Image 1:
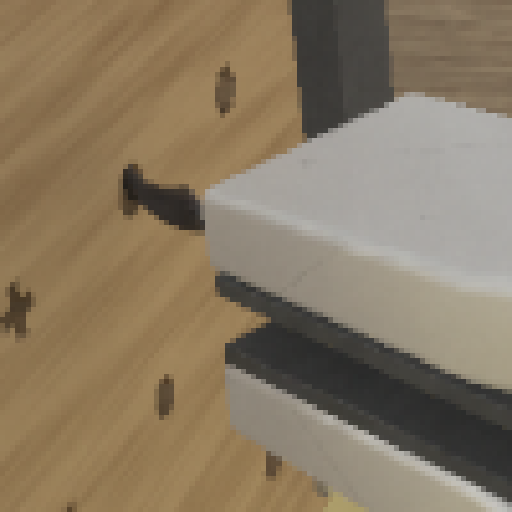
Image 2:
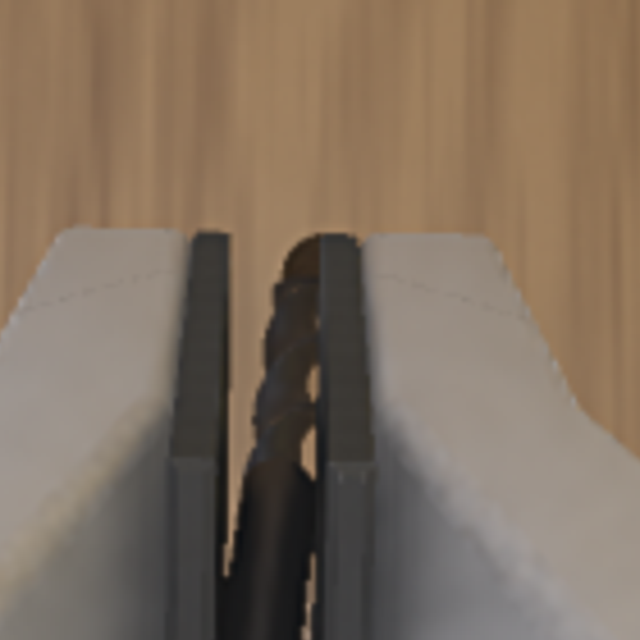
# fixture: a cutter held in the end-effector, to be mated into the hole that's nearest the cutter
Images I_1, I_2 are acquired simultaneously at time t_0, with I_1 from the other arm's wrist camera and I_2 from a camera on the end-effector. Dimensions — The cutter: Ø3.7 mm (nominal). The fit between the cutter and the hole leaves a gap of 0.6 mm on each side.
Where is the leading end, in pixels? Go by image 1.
(131, 183)
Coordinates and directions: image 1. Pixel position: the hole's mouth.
(131, 189)
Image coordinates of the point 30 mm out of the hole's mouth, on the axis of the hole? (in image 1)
(460, 221)
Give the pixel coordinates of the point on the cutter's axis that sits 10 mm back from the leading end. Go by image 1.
(198, 214)
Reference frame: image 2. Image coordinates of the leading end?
(304, 289)
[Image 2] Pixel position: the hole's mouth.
(325, 275)
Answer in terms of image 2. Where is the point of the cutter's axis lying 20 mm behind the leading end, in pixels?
(287, 427)
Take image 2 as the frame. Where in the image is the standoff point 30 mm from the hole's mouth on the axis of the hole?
(336, 154)
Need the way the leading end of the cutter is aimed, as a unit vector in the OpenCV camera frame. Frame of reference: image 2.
[0.05, -0.33, 0.94]
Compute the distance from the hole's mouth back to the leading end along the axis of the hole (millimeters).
0.6 mm
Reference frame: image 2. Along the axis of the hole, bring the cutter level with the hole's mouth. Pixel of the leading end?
(304, 291)
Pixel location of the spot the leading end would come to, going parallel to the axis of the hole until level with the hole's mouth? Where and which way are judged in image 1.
(125, 183)
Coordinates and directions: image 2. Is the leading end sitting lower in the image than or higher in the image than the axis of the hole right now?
Lower
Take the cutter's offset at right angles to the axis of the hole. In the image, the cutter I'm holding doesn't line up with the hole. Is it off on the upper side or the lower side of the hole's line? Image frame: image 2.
lower
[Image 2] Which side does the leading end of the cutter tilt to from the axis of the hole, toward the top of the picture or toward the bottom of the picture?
Up
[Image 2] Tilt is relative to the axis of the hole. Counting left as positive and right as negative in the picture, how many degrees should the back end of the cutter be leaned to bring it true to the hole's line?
-3°
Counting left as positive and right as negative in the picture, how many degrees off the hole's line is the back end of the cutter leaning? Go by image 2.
3°
